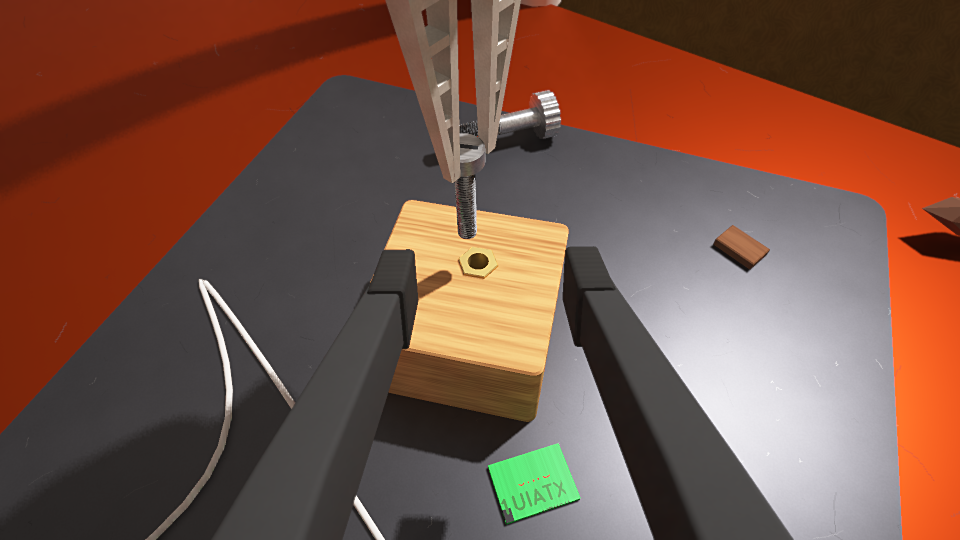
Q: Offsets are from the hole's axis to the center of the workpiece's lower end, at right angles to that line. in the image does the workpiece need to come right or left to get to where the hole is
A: right
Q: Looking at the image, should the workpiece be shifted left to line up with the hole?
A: No
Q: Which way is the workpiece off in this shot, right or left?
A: It's off to the left.
